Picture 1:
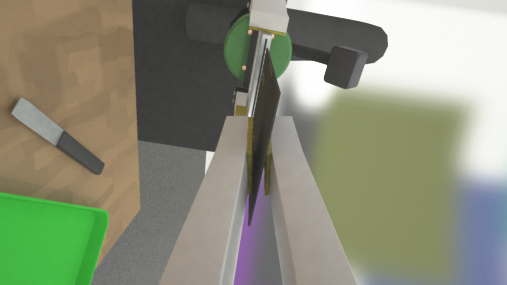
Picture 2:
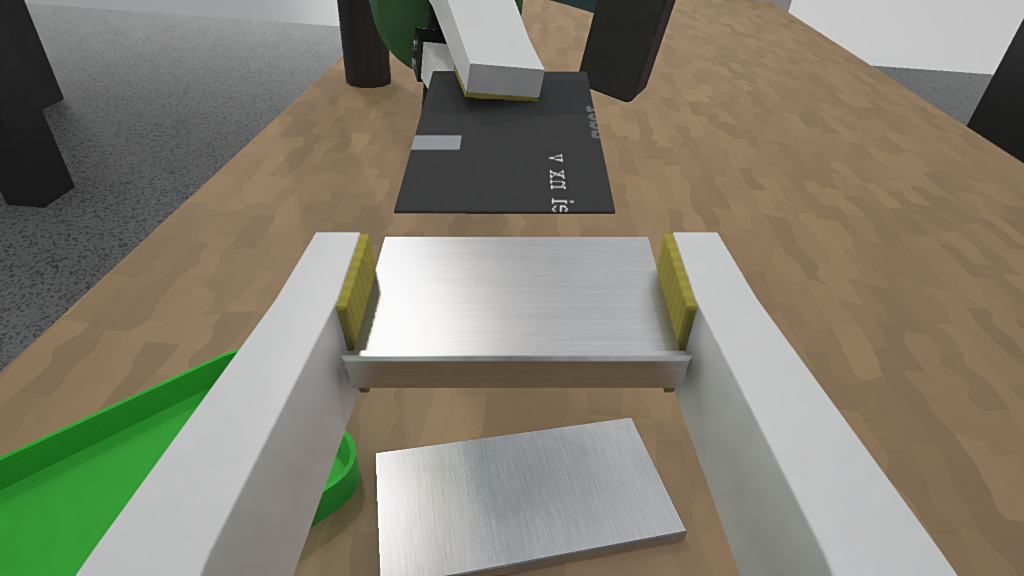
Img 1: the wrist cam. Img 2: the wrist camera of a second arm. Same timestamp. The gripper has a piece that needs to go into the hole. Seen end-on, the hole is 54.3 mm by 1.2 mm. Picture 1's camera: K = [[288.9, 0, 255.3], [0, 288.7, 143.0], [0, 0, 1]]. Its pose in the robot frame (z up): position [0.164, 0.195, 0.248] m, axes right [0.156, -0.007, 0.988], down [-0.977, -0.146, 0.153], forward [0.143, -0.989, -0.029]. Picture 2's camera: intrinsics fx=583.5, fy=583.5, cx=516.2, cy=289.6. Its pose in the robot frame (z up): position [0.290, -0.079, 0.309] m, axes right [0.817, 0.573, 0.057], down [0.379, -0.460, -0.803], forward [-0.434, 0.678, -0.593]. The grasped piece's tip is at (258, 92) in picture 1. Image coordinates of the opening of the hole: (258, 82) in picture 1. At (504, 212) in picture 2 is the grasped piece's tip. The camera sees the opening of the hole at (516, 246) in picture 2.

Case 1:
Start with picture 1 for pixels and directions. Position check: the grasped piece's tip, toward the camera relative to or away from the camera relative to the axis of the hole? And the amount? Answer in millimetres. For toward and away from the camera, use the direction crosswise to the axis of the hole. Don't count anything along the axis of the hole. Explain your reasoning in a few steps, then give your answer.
Picture 1: leading end at (258, 92), hole at (258, 82)
Picture 2: leading end at (504, 212), hole at (516, 246)
Let g be the gap along the axis, d the offset away from picture 1's camera, and s the offset to the right in picture 1
s ≈ 0.0 mm
In picture 1 it looks 6.3 mm out along the axis: 0.27 g + 0.96 d = 6.3
In picture 2 it looks 8.2 mm out along the axis: 0.61 g + 0.16 d + 0.78 s = 8.2
Solving: g = 12.7 mm, d = 3.0 mm
So: 3.0 mm away
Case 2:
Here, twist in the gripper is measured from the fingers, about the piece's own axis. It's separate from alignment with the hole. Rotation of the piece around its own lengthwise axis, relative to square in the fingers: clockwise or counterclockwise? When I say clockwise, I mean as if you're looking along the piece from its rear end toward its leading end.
Clockwise
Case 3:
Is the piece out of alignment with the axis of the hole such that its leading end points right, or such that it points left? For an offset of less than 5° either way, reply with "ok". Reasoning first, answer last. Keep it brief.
Leading end at (258, 92)
50 mm back along its center line: (260, 125)
If it were straight, that would be at (259, 126)
The difference has a component of 1.1 px right
At about 2.2 px/mm, that's 1.1 / 2.2 = 0.5 mm
Its rear end leans asin(0.5 / 50) = 1° that way, so its leading end points left
So: ok
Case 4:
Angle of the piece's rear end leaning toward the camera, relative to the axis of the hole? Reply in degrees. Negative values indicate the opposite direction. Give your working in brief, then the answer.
Leading end at (258, 92)
50 mm back along its center line: (260, 125)
If it were straight, that would be at (259, 126)
The difference has a component of 0.3 px toward the camera
At about 2.01 px/mm, that's 0.3 / 2.01 = 0.1 mm
Its rear end leans asin(0.1 / 50) = 0° that way
So: 0
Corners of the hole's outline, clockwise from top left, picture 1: (265, 40), (267, 40), (252, 119), (250, 119)
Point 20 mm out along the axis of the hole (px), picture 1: (258, 91)
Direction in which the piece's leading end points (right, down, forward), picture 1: [-0.01, -0.46, 0.89]
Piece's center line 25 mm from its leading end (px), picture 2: (506, 160)
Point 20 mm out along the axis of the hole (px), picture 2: (516, 198)
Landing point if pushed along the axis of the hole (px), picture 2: (503, 244)
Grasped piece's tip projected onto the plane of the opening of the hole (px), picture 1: (258, 87)
